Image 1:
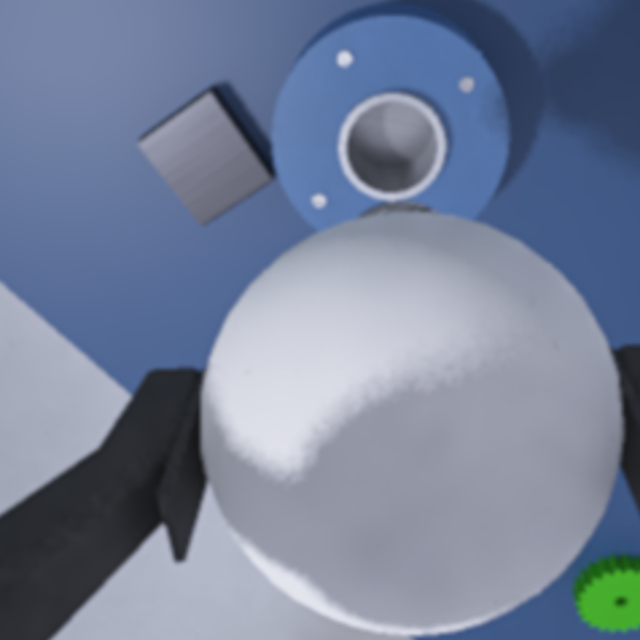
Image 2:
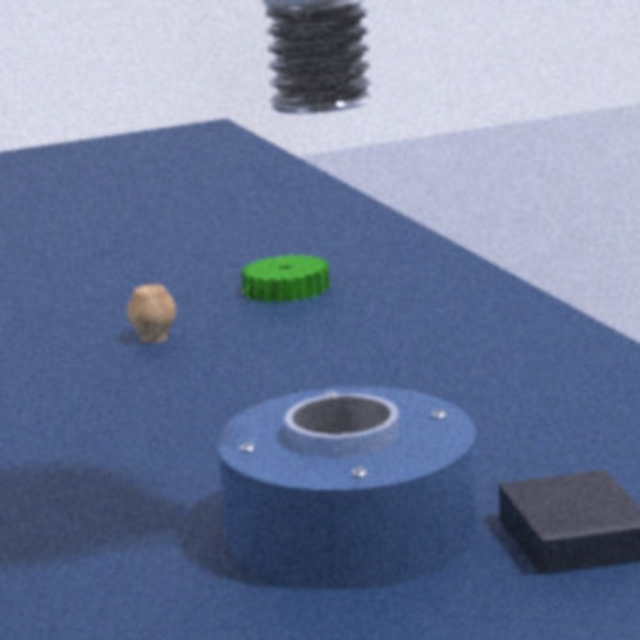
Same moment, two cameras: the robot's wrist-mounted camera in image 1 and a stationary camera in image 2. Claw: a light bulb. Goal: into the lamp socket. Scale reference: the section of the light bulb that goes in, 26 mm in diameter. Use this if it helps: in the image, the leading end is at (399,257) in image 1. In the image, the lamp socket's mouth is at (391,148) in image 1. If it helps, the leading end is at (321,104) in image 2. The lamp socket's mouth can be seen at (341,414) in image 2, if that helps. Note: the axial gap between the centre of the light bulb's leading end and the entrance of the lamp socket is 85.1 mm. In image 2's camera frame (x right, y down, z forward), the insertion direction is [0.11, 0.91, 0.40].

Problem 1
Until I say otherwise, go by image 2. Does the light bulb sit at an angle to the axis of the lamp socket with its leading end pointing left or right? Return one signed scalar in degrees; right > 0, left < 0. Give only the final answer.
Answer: 0
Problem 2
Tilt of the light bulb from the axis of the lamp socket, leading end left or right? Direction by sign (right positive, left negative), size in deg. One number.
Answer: 0
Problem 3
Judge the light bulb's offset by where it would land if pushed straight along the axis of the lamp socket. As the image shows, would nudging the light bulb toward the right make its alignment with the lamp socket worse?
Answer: No
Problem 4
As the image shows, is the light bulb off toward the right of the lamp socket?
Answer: No
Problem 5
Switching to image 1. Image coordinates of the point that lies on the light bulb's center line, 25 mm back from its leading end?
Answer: (402,311)
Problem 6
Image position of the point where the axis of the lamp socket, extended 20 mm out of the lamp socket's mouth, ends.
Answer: (392,168)
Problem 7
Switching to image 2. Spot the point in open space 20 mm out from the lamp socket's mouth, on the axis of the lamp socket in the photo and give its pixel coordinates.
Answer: (337,347)
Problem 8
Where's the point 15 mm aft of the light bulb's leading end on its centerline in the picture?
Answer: (317,43)
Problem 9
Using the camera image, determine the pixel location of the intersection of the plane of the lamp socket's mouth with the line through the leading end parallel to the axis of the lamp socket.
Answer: (337,415)
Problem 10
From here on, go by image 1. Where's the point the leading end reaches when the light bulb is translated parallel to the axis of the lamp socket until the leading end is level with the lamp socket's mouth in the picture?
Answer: (394,145)
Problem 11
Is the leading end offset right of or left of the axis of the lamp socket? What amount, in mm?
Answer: 1 mm right
